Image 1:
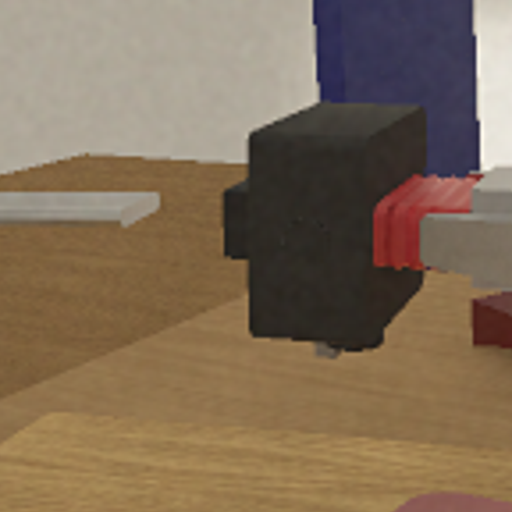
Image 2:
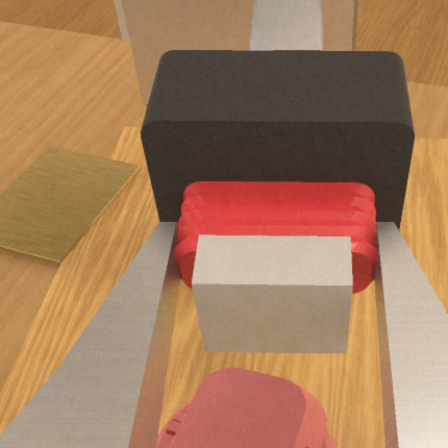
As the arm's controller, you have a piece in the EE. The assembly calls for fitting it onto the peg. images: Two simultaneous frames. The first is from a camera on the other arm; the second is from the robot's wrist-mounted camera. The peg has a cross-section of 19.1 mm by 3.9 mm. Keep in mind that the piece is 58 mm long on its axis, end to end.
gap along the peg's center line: 23.6 mm
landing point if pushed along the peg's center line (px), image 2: (286, 57)
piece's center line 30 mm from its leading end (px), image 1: (394, 218)
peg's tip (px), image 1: (140, 209)
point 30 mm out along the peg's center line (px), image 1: (279, 209)
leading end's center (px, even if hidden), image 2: (283, 110)
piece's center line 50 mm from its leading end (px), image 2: (275, 282)

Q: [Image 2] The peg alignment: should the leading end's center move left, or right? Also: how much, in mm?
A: right, 0.1 mm

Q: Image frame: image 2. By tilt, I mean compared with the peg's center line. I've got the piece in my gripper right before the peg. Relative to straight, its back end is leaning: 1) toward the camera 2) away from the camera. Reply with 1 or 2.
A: 2

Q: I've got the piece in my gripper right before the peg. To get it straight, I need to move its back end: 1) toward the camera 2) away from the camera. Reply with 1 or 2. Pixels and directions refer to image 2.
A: 1

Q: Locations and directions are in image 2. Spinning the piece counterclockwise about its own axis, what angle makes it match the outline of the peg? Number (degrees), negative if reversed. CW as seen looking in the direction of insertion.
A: 1
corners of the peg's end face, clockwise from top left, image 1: (120, 209), (158, 190), (160, 208), (121, 228)
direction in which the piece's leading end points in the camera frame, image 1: [-0.96, -0.04, 0.26]
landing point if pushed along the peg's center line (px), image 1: (140, 209)
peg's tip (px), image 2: (286, 57)
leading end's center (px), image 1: (249, 209)

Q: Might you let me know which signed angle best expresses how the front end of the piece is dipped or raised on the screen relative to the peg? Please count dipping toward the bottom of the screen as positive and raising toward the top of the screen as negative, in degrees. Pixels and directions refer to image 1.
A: -3°

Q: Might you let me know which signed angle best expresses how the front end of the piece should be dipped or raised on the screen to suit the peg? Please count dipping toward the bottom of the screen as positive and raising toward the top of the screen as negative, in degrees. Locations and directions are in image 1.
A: +3°
